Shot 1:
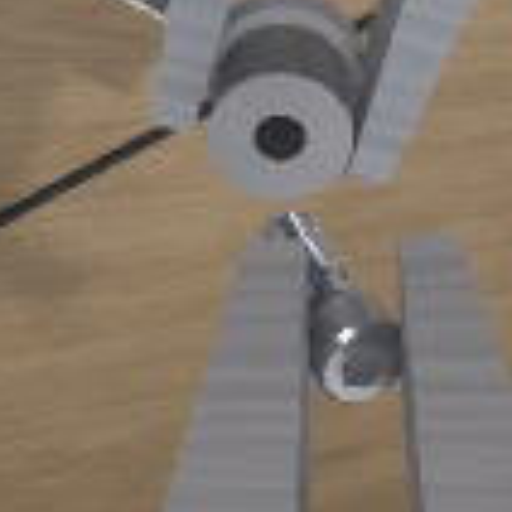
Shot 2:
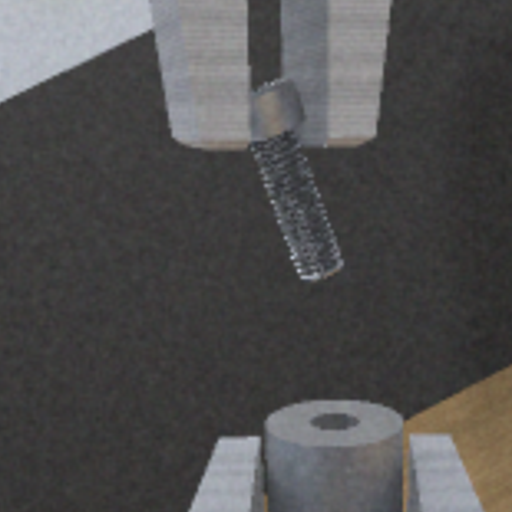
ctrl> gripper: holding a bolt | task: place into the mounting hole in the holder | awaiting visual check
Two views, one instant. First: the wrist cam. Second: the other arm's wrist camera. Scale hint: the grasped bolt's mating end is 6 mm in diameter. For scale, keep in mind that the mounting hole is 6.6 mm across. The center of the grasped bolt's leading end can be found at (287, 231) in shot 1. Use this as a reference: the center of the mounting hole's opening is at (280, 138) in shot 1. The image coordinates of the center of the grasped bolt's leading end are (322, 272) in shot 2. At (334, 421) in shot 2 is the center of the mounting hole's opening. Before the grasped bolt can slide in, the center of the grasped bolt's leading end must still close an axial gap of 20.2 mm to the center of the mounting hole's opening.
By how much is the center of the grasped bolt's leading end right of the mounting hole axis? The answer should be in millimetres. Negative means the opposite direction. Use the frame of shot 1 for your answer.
+1

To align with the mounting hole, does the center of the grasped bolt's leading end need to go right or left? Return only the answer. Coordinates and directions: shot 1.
Left

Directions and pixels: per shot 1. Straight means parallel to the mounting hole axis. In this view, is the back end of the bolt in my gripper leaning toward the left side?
No

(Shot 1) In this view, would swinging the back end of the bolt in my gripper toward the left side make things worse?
No

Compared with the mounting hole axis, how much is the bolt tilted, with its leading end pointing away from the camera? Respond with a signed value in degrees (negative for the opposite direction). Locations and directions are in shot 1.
+1.7
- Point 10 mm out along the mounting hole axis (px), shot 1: (277, 181)
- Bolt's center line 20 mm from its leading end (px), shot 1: (351, 342)
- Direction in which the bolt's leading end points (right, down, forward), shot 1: [-0.35, -0.40, 0.85]
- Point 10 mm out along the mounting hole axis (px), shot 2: (333, 348)
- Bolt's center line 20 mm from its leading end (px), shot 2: (266, 120)
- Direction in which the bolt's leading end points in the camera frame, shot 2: [0.33, 0.89, 0.30]
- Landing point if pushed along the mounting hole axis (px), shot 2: (324, 423)
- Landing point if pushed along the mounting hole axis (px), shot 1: (291, 137)

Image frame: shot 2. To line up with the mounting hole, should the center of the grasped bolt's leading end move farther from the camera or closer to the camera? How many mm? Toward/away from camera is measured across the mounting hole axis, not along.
Farther, 1 mm

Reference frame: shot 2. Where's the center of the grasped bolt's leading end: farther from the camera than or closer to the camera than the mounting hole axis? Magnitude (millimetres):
Closer, 1 mm
